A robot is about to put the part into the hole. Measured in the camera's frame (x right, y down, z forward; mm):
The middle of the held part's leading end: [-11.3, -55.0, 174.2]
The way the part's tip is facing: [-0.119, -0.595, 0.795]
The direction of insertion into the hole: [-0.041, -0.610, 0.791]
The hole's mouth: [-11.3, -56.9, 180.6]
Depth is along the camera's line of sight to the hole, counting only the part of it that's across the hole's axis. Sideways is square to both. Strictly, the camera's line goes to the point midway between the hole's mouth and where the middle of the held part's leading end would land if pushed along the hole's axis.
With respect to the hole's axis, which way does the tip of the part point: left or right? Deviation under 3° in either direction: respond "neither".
left
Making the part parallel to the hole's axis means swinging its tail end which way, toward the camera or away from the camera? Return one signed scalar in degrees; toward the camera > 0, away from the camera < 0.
-1
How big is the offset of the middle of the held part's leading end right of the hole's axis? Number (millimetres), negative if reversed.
0
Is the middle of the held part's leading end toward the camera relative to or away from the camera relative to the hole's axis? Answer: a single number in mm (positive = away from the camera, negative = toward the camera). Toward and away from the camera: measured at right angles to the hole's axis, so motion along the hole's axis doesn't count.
-2
